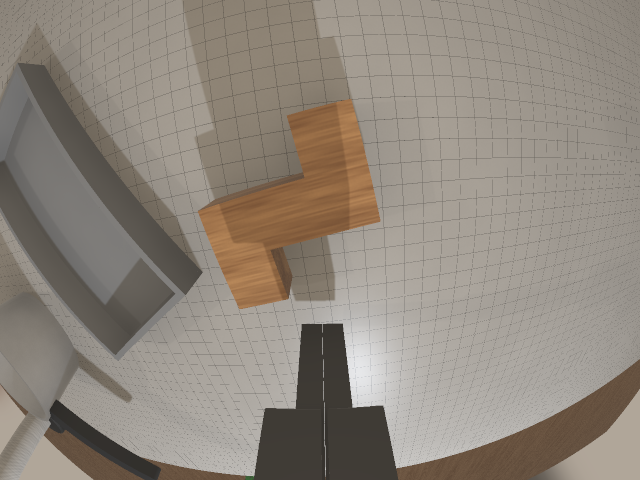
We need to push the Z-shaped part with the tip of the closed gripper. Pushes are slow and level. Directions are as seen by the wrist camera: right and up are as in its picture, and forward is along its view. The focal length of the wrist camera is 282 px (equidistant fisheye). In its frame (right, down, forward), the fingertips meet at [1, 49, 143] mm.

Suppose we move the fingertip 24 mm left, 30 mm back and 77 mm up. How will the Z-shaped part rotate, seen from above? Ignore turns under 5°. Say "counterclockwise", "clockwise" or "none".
clockwise
